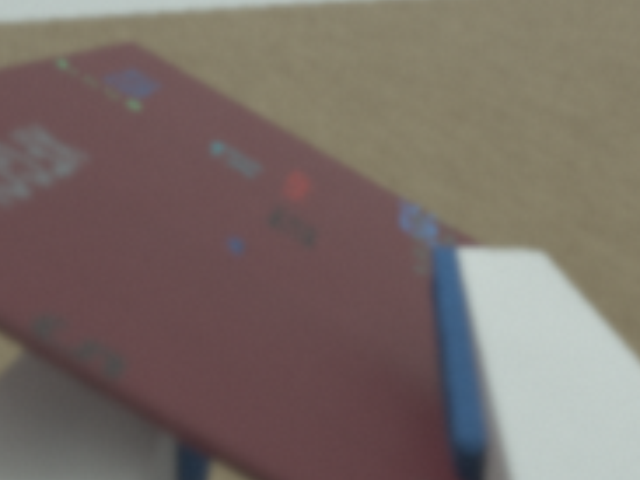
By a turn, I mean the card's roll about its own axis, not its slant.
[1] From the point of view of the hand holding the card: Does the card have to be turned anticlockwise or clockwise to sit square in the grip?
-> Anticlockwise
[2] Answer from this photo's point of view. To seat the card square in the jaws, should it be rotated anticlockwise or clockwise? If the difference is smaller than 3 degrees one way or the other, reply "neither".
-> Anticlockwise
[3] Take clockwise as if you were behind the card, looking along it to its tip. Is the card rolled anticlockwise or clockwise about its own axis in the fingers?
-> Clockwise
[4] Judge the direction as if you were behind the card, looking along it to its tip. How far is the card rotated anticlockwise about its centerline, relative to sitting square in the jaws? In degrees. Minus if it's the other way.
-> -28
